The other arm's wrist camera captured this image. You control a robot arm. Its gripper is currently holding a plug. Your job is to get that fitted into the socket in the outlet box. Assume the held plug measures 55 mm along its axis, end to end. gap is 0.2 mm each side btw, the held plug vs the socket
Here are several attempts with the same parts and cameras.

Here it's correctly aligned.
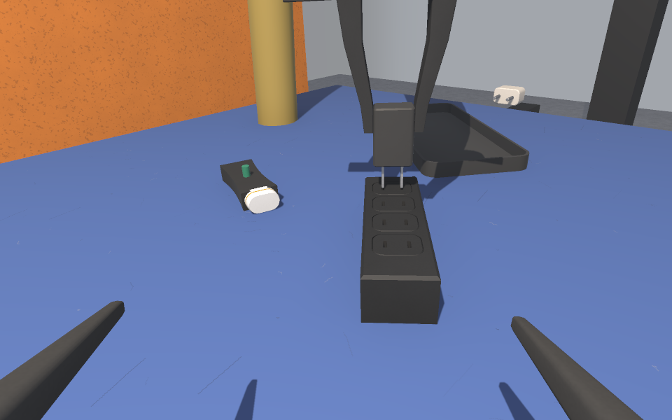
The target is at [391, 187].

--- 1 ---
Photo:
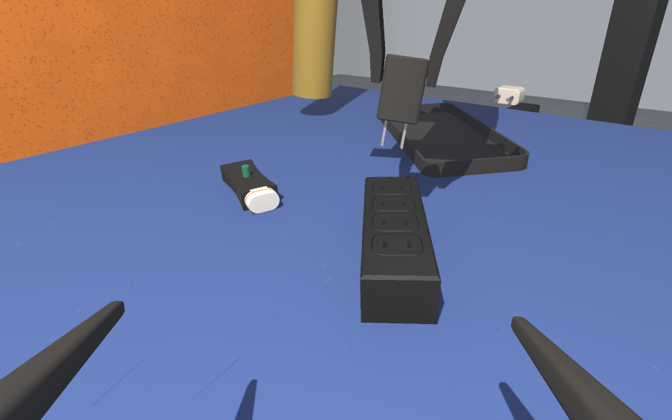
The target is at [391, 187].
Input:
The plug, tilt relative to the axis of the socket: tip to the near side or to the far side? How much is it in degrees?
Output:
Near side, 6 deg
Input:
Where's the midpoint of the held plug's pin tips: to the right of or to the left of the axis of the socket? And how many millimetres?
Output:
Left, 1 mm

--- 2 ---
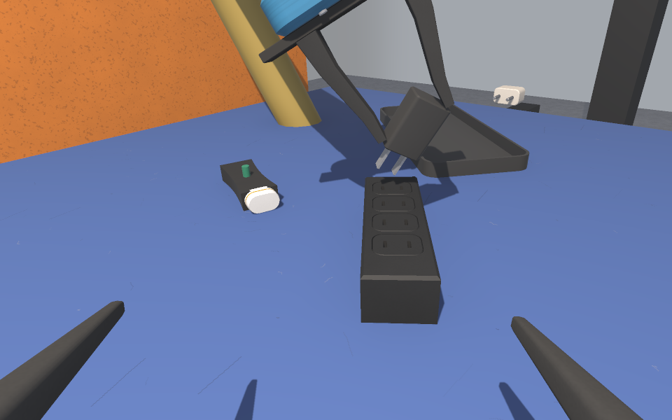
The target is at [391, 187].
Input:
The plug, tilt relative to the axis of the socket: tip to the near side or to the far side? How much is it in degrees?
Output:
Far side, 5 deg
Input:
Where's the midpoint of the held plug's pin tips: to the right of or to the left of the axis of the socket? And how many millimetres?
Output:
Left, 5 mm

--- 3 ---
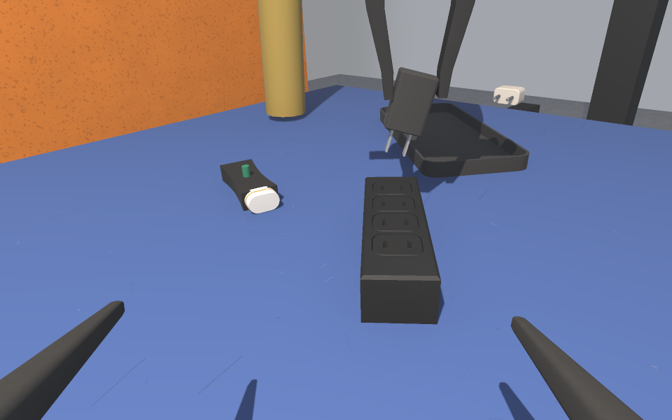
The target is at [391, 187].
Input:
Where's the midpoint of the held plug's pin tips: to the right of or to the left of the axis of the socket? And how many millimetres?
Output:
Right, 1 mm

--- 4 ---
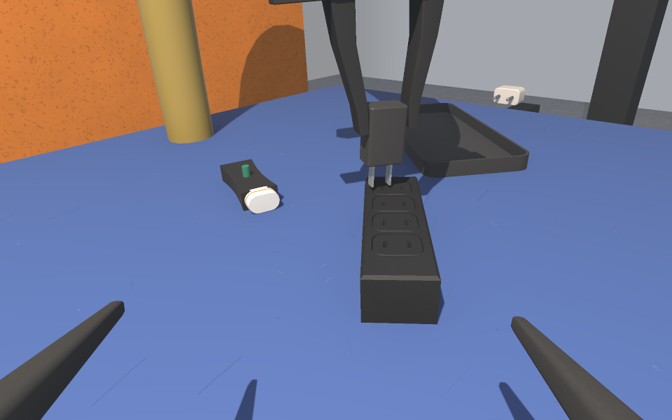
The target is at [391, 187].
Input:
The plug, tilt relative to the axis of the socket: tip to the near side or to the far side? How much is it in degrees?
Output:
Far side, 1 deg
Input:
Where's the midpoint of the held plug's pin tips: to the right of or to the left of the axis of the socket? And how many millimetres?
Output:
Left, 9 mm

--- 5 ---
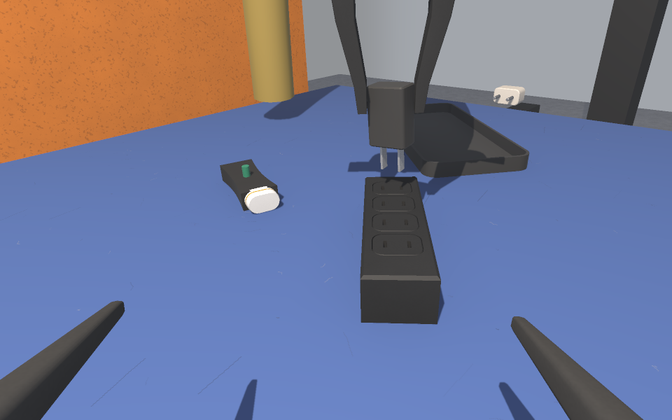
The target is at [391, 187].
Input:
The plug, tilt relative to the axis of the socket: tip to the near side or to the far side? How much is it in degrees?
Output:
0 deg
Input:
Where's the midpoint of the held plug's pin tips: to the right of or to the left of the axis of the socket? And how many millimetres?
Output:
0 mm

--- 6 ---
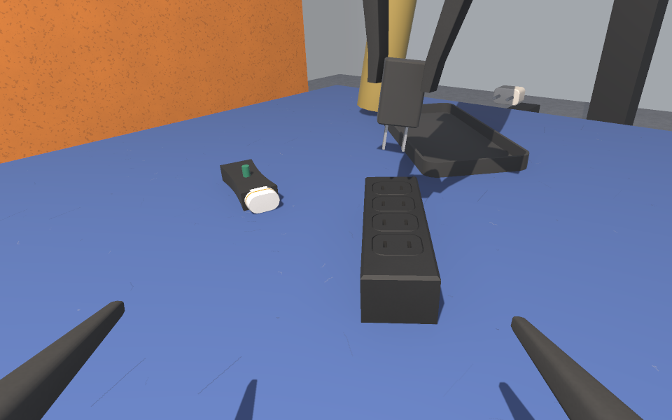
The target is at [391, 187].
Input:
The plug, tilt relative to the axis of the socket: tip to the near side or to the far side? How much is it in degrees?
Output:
Near side, 3 deg
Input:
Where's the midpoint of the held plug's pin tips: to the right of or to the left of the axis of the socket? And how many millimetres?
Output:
0 mm

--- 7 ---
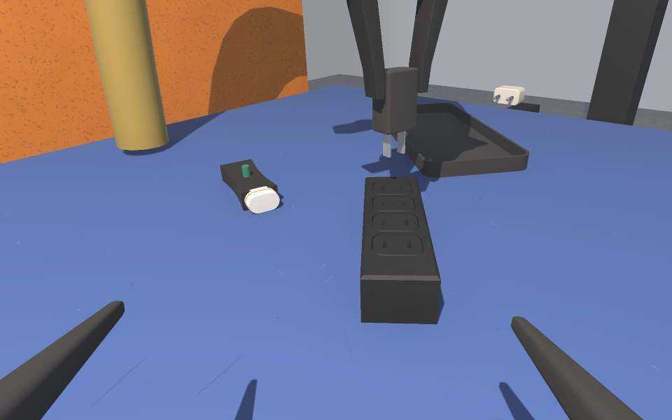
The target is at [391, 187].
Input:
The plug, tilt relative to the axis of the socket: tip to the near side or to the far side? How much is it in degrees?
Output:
Near side, 3 deg
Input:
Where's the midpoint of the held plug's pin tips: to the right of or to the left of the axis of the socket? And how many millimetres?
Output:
Right, 1 mm
